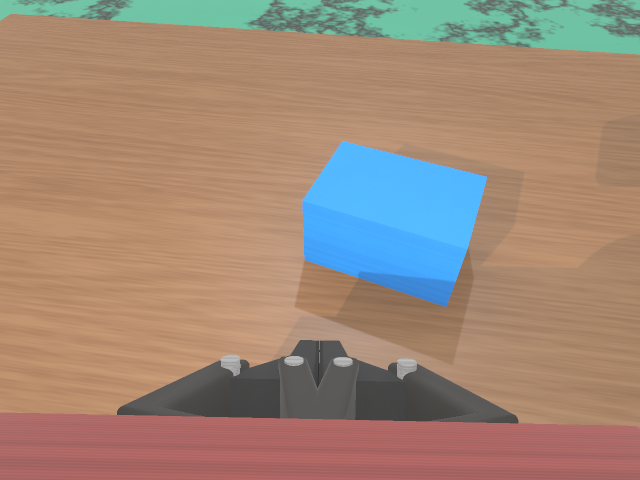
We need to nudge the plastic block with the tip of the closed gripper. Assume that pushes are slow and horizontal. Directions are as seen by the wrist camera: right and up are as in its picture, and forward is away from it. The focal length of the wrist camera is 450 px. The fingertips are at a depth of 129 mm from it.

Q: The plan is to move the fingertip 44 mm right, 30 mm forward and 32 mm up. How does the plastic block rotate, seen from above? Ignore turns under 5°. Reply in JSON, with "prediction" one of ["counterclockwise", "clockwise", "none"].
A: {"prediction": "counterclockwise"}

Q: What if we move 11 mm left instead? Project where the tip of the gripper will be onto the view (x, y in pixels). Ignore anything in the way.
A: (282, 374)

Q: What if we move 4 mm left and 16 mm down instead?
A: (306, 429)
